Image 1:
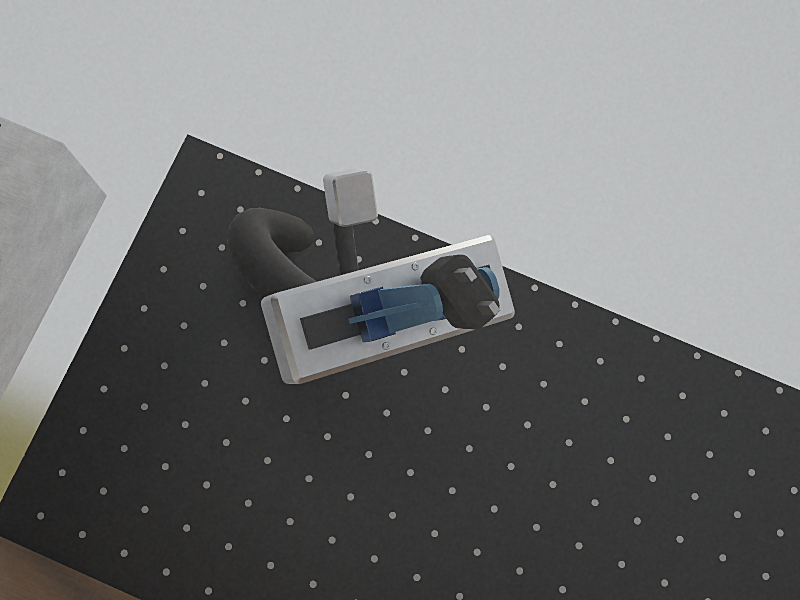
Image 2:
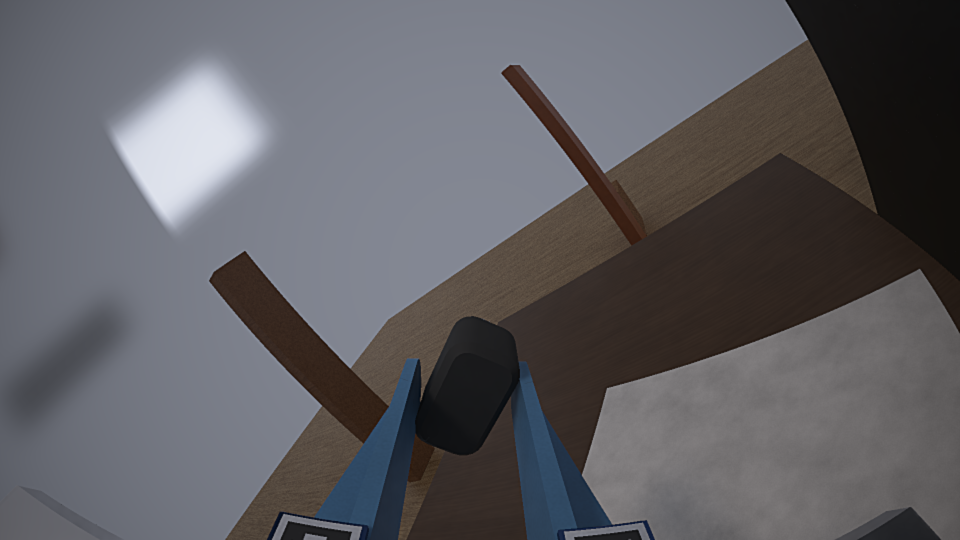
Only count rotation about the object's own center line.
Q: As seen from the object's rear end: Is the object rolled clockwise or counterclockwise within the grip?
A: clockwise
